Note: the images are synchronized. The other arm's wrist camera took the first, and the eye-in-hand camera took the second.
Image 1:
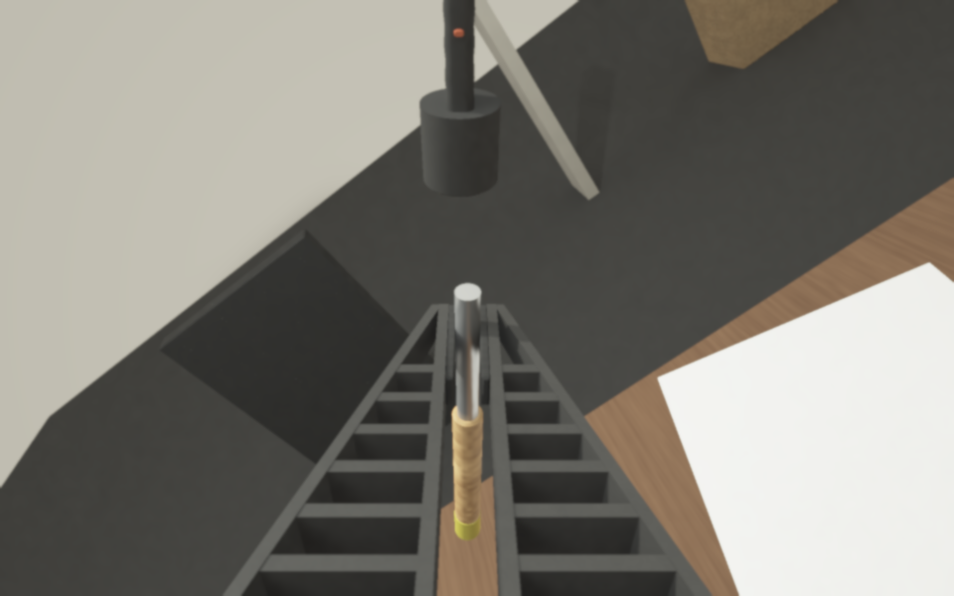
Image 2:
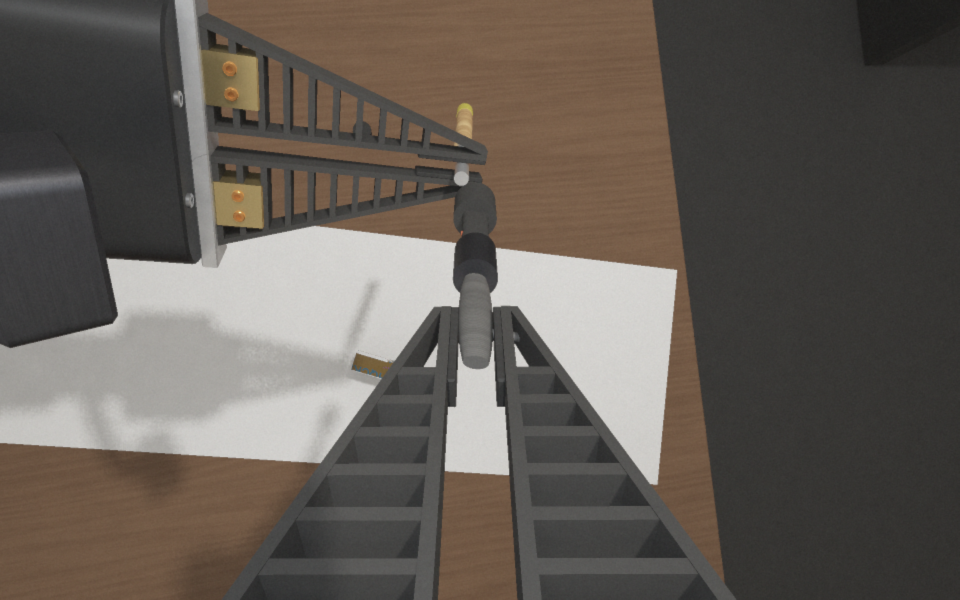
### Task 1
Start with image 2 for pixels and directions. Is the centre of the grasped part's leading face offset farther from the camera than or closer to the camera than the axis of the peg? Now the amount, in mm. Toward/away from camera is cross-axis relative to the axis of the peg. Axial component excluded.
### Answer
0.6 mm closer
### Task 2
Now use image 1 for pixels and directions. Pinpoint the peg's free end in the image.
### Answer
(467, 292)
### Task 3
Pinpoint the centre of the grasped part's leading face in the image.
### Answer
(460, 178)
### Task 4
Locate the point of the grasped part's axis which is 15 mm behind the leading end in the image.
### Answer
(460, 96)
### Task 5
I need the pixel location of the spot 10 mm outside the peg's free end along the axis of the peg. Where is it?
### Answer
(467, 252)
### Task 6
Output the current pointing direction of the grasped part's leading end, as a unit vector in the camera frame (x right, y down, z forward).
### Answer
[0.00, 0.75, 0.66]
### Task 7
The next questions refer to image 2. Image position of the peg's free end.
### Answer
(461, 178)
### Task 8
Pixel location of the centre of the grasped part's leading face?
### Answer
(474, 201)
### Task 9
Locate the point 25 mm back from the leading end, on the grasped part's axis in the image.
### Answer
(475, 234)
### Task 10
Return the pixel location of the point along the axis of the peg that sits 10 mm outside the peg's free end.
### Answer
(460, 188)
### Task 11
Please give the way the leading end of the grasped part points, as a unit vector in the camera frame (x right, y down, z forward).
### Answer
[0.00, -0.54, 0.84]
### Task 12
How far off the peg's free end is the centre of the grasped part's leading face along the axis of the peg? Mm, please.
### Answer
23.1 mm
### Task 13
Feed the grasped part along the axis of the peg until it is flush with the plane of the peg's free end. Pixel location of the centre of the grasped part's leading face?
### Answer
(474, 177)
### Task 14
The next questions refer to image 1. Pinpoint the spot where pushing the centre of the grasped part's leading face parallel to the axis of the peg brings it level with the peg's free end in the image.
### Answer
(461, 277)
